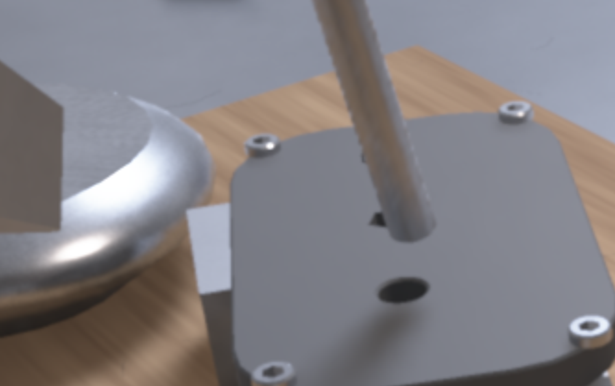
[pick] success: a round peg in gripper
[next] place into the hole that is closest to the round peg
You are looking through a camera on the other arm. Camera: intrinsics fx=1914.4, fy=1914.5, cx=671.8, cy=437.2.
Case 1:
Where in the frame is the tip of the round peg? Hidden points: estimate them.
(414, 231)

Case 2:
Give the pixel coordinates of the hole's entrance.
(402, 289)

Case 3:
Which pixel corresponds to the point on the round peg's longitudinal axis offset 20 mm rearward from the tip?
(372, 104)

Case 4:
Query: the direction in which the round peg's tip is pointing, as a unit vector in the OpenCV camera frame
[0.19, 0.76, 0.62]

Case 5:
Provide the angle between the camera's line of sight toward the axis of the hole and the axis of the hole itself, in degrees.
62

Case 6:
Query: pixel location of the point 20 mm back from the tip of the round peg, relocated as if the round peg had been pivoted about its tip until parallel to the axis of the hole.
(394, 94)

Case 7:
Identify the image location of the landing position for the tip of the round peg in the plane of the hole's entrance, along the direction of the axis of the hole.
(421, 283)

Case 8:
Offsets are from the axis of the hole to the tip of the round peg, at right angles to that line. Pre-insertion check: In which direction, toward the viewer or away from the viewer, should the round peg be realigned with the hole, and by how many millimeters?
Toward the viewer, 1 mm

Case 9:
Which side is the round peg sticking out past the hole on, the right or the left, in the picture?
right

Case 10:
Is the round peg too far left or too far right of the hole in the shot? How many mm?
Right, 3 mm

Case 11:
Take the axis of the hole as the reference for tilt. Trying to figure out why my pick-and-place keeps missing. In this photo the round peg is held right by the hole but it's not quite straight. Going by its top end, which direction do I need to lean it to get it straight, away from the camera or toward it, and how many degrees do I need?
Away from the camera, 5°

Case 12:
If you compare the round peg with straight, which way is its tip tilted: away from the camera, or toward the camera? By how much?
Away from the camera, 5 degrees

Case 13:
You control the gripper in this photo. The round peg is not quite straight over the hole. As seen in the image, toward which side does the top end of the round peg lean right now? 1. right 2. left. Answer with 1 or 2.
2
